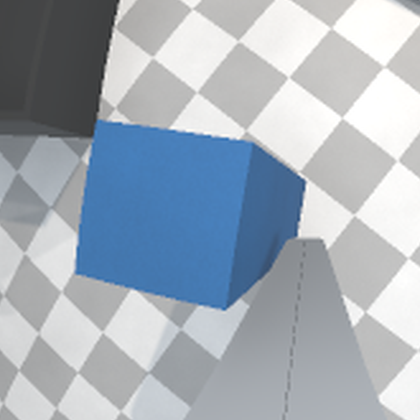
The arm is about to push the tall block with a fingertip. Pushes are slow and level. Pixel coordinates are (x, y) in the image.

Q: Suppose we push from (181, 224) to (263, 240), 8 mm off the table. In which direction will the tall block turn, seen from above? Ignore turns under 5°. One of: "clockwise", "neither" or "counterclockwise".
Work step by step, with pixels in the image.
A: In the image, it goes mostly right.
The center of mass is at (233, 209). Projected to the push's height, it's at (263, 208).
The push's line passes below the center of mass.
Pushing right, below the center of mass, turns it counterclockwise.
Answer: counterclockwise
